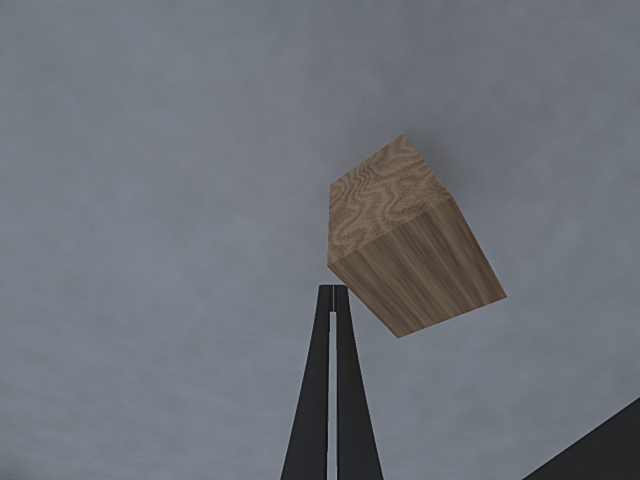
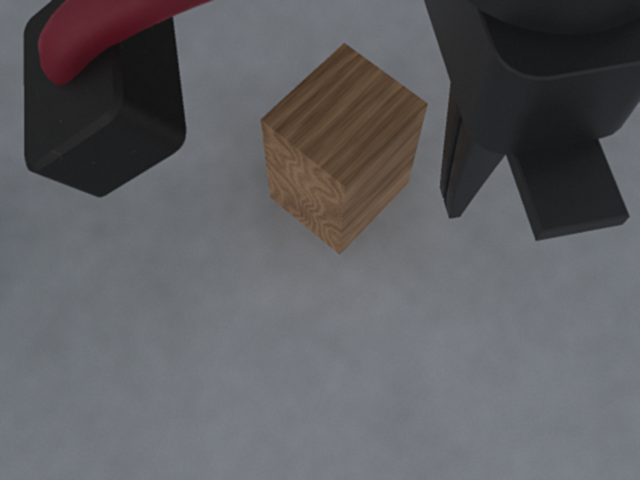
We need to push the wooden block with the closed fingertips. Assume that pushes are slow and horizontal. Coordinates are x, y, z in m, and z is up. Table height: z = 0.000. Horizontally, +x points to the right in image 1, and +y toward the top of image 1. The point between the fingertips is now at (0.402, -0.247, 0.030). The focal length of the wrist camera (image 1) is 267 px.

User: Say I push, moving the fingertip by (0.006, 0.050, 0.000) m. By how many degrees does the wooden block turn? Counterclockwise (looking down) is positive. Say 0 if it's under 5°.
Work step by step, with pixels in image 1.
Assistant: The push goes from (333, 287) to (351, 205).
In image 1, it goes mostly up.
The center of mass is at (400, 229). Projected to the push's height, it's at (398, 225).
The push's line passes left of the center of mass.
Pushing up, left of the center of mass, turns it clockwise.
Answer: -31

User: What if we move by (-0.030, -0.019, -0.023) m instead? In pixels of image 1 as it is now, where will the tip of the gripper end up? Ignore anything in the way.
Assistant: (287, 281)

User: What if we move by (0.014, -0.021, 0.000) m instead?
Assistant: (355, 313)

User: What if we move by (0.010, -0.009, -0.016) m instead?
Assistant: (349, 279)

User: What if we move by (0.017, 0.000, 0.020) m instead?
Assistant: (369, 318)
